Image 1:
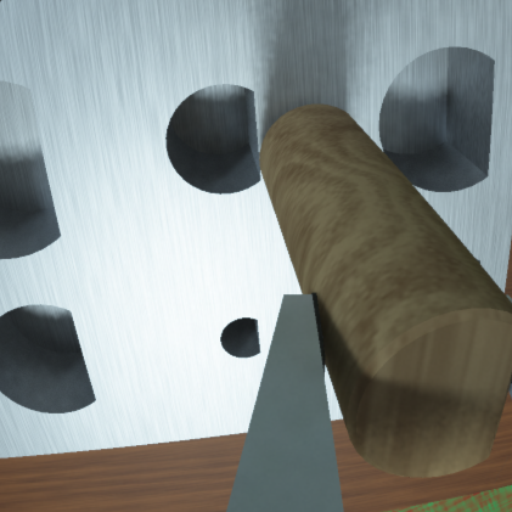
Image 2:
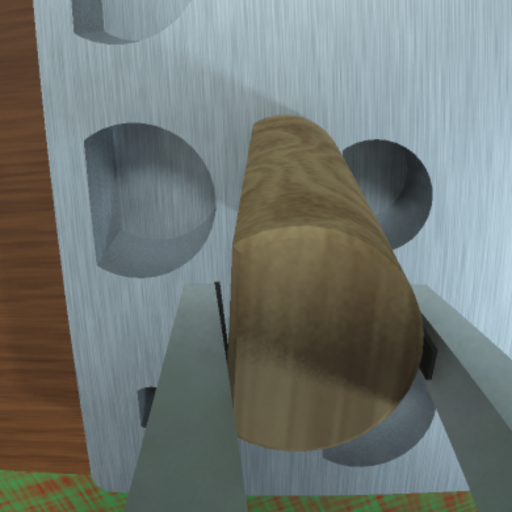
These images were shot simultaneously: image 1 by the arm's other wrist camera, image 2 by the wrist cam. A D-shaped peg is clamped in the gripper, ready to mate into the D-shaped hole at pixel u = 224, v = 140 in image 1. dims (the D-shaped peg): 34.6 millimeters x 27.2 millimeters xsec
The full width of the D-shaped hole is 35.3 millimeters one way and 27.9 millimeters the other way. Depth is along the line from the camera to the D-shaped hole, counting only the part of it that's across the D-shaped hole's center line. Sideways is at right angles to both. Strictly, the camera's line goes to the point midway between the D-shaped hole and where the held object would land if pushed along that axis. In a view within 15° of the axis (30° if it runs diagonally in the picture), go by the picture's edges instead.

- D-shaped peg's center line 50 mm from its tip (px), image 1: (353, 223)
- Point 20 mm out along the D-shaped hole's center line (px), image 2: (386, 215)

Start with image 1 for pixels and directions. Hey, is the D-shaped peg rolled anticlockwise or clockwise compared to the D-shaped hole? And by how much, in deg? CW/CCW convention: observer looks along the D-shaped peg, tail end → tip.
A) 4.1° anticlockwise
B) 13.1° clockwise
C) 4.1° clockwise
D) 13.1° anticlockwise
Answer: C

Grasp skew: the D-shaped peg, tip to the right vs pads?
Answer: No
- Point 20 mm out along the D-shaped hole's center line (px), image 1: (228, 161)
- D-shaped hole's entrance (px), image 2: (375, 197)
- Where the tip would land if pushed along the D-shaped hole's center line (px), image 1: (314, 156)
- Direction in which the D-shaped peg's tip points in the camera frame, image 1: [-0.13, -0.52, 0.84]
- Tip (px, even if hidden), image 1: (314, 156)

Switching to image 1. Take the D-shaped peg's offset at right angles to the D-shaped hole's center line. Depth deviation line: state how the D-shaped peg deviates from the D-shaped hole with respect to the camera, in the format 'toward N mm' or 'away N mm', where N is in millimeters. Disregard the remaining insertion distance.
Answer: away 15.7 mm

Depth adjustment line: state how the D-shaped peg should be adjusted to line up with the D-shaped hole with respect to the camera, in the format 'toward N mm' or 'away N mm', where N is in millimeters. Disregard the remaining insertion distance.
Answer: toward 15.7 mm
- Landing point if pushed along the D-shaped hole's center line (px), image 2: (284, 172)

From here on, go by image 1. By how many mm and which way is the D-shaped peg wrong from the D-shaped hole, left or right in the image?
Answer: 23.8 mm right

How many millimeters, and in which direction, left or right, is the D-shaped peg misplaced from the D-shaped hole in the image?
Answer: 23.8 mm, right
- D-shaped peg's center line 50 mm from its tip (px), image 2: (289, 217)

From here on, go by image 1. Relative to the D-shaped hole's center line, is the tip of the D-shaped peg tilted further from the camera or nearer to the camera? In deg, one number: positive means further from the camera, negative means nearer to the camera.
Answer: -0.3
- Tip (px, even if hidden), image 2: (284, 172)

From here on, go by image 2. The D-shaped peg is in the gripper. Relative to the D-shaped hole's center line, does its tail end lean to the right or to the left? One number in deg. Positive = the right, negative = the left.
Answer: -0.3

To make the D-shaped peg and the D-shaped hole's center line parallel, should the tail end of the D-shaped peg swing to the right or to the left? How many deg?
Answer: Right, 0.3°
